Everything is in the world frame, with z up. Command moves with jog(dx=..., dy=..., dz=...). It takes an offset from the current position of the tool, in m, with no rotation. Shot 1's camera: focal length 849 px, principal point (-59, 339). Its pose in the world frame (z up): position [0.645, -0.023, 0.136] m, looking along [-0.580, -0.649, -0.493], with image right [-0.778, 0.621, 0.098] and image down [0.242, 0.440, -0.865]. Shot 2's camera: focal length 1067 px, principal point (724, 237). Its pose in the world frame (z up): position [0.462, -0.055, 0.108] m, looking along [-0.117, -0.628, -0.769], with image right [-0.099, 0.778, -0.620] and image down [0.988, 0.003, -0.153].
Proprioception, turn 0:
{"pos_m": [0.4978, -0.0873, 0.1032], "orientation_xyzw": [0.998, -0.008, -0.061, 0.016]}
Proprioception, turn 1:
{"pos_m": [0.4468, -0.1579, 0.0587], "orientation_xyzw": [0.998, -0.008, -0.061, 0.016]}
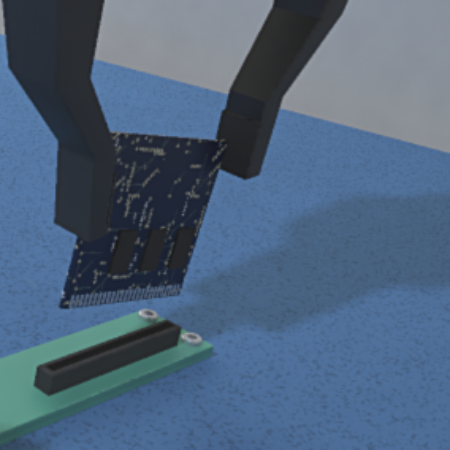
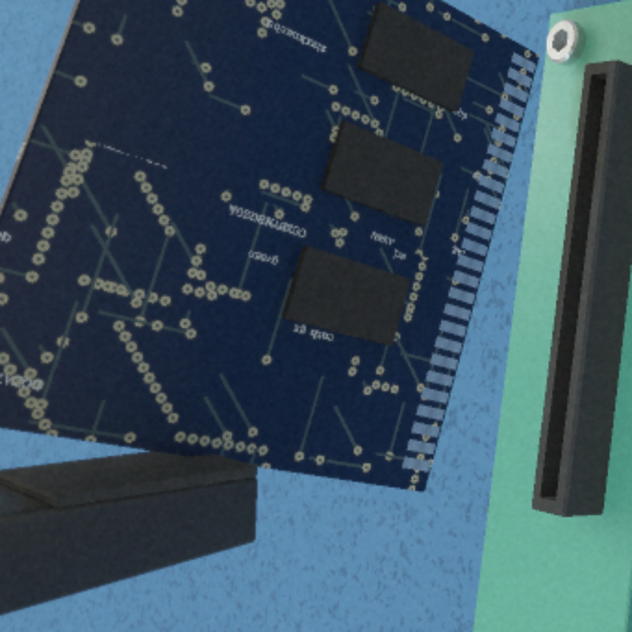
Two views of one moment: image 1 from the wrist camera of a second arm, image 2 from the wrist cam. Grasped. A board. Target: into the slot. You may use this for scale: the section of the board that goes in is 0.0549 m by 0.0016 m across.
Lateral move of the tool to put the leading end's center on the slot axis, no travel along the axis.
jog(dx=0.0004, dy=0.0006, dz=0.0000)
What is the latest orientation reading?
[0.998, -0.008, -0.061, 0.016]
